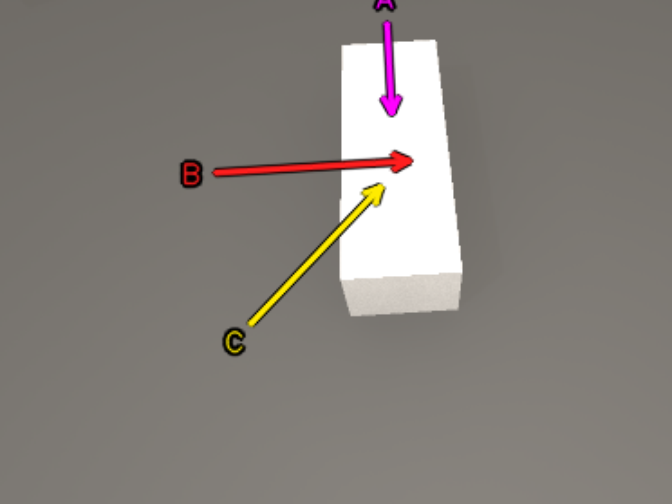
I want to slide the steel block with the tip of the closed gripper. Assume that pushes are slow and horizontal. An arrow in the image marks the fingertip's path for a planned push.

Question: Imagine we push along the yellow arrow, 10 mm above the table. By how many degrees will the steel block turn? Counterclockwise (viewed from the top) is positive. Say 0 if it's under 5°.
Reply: 18
